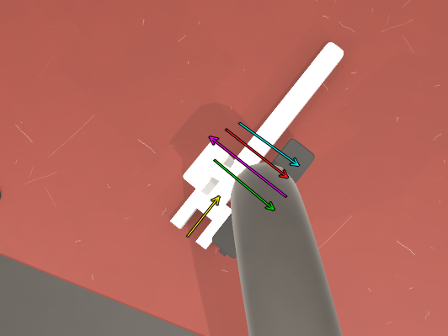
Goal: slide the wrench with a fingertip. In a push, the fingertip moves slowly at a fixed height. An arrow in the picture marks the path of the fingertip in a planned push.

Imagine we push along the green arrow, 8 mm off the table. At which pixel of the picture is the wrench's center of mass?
(257, 148)

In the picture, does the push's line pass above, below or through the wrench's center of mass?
Below it

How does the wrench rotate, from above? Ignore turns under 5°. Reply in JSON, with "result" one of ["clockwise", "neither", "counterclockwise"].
{"result": "counterclockwise"}
